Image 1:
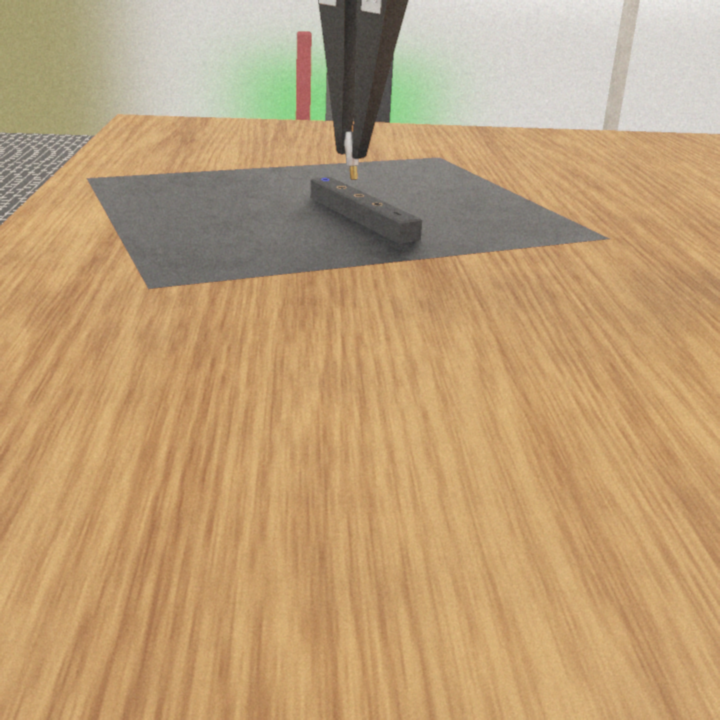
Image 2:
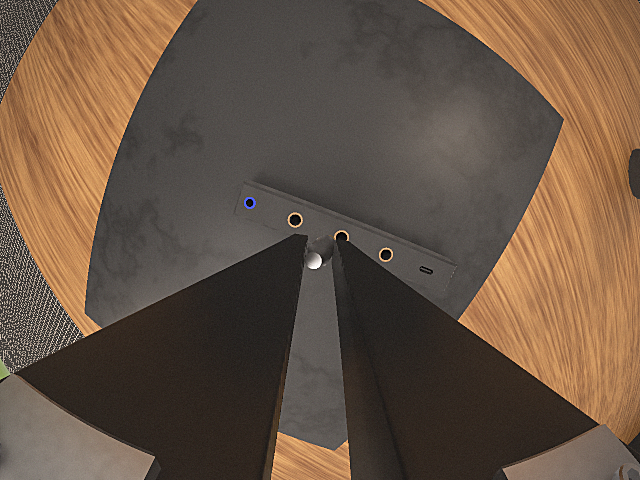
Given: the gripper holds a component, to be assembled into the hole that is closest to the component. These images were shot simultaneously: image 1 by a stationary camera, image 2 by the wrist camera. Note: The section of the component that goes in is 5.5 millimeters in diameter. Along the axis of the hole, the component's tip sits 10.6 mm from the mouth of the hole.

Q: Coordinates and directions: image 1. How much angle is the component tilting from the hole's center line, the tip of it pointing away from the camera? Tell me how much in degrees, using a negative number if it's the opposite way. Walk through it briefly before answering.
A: If it were straight, the component would be seen about 76° from end-on
It's seen about 83° from end-on
Its back end leans 83 - 76 = 7° away from the camera, so its tip points toward the camera
Answer: -7
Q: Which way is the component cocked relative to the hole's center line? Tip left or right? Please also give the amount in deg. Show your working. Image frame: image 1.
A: Tip at (354, 179)
30 mm back along its center line: (350, 138)
If it were straight, that would be at (355, 139)
The difference has a component of 5.2 px left
At about 1.37 px/mm, that's 5.2 / 1.37 = 3.8 mm
Its back end leans asin(3.8 / 30) = 7° that way, so its tip points right
Answer: 7 degrees right
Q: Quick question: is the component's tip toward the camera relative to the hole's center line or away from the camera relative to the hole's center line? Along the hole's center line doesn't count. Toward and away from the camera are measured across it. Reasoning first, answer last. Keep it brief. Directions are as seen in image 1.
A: Image 1: tip at (354, 179), hole at (359, 195)
Image 2: tip at (330, 240), hole at (341, 237)
Let g be the gap along the axis, d the offset away from image 1's camera, and s the offset to the right in image 1
s ≈ -4.1 mm
In image 1 it looks 11.3 mm out along the axis: 0.96 g + 0.26 d = 11.3
In image 2 it looks 0.4 mm out along the axis: 0.22 g - 0.88 d - 0.42 s = 0.4
Solving: g = 10.6 mm, d = 4.2 mm
Answer: away
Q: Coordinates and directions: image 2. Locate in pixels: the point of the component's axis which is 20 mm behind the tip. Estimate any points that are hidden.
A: (321, 250)
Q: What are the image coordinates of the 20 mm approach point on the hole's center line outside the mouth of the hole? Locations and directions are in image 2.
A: (343, 247)
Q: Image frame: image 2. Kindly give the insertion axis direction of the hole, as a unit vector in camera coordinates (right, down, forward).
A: [0.04, -0.23, 0.97]
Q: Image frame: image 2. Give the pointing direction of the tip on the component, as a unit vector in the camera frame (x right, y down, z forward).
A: [0.21, -0.20, 0.96]
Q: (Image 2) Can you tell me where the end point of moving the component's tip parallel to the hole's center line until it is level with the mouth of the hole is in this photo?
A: (330, 235)
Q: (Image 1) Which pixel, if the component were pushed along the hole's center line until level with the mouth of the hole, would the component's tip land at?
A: (353, 193)
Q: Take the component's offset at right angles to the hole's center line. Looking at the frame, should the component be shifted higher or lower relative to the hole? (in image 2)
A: Lower
